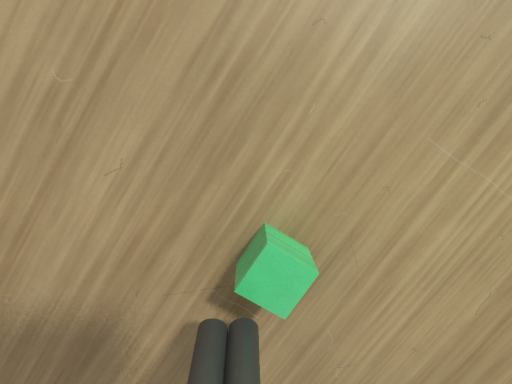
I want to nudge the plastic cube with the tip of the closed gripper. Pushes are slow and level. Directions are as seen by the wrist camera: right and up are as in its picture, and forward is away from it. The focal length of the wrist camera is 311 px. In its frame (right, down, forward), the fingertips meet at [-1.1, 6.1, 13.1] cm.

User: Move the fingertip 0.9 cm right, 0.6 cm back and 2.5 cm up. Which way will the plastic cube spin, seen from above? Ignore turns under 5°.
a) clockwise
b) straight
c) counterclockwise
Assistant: a
